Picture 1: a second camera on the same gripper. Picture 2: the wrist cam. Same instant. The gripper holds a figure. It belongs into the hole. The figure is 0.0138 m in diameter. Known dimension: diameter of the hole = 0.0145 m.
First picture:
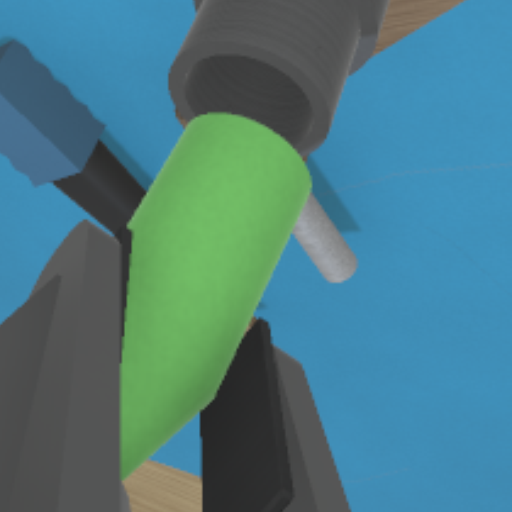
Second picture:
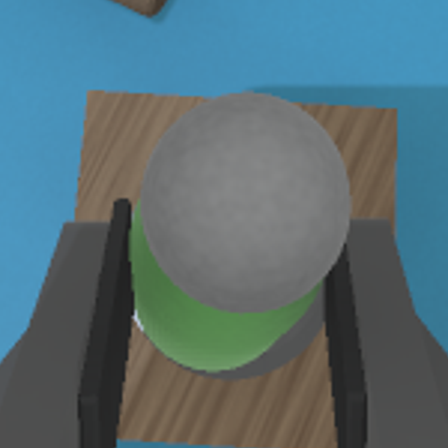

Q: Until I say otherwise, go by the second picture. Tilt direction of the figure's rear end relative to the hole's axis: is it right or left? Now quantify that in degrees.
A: 4° right

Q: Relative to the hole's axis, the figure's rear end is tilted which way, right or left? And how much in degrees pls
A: 4° right

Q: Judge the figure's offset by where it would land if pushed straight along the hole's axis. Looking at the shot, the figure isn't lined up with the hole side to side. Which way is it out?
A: Left

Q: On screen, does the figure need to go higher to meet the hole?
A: Yes

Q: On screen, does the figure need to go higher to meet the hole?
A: Yes

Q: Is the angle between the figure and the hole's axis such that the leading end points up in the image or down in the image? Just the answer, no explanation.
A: down

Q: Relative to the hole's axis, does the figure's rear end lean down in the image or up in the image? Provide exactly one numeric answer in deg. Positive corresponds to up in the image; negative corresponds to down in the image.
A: 5
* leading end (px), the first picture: [248, 158]
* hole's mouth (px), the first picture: [247, 103]
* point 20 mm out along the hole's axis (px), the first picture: [183, 259]
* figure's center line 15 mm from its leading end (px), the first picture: [182, 283]
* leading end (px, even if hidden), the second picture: [213, 281]
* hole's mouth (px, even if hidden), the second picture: [229, 253]
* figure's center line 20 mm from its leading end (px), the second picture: [227, 246]
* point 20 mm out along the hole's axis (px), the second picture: [227, 241]
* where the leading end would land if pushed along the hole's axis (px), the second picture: [215, 284]
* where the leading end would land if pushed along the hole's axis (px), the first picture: [270, 100]

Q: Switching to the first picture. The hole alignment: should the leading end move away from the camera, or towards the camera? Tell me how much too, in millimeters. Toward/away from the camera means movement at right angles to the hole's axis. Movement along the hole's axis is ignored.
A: 2 mm away

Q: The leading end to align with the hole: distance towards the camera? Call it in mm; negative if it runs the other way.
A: -2

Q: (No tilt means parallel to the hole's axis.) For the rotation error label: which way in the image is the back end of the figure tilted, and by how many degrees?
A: Left, 6°
